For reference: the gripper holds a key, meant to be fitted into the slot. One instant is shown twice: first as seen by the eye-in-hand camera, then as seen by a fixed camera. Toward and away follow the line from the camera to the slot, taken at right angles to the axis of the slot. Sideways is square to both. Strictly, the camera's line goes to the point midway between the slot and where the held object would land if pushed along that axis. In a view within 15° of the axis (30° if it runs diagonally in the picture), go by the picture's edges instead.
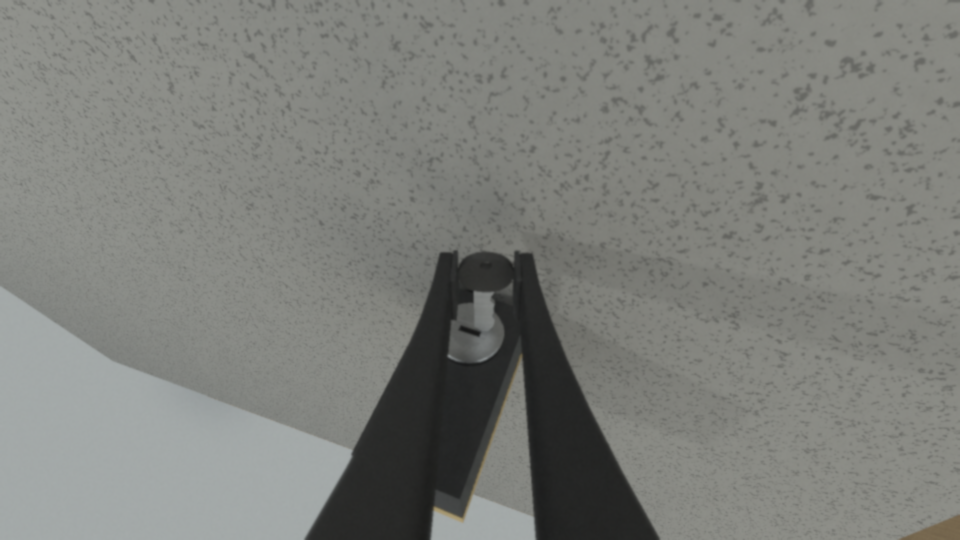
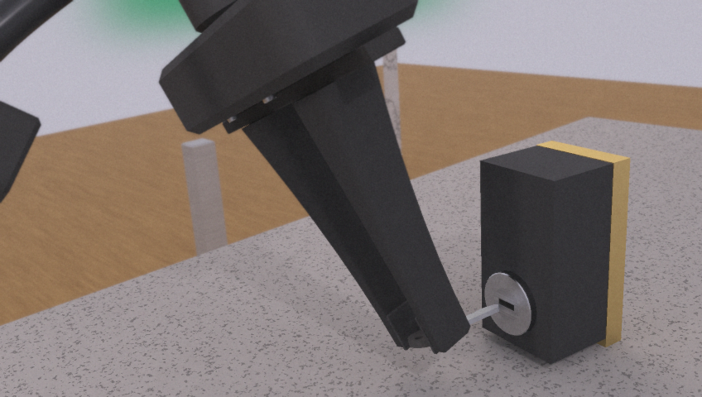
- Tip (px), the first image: (485, 328)
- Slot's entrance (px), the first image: (469, 331)
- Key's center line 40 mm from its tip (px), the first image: (486, 265)
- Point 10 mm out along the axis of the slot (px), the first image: (469, 318)
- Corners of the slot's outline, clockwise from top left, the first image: (460, 324), (481, 331), (479, 337), (458, 330)
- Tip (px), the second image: (497, 306)
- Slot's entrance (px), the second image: (506, 304)
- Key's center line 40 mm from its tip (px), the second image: (423, 339)
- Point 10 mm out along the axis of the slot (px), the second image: (488, 311)
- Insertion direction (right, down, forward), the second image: [0.84, -0.22, 0.49]
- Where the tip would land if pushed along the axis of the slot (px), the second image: (497, 306)
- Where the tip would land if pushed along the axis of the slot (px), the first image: (485, 329)
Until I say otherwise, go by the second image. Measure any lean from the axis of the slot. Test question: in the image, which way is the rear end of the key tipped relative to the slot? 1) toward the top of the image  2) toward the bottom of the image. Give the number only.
2
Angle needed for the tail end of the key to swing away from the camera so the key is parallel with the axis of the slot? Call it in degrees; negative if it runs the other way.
0
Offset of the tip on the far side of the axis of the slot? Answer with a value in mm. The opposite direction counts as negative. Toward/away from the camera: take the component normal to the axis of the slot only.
6.1
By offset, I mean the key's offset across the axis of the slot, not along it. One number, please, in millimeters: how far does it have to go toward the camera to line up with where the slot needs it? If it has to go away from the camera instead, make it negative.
+6.1 mm
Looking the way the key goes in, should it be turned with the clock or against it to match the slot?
With it
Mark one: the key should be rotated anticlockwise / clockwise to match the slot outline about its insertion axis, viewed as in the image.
clockwise
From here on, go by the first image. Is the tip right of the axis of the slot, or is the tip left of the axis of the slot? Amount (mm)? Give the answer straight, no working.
Right, 6.1 mm
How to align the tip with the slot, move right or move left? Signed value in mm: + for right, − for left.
-6.1
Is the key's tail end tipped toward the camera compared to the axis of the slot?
No
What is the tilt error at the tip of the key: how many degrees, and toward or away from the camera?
2° toward the camera
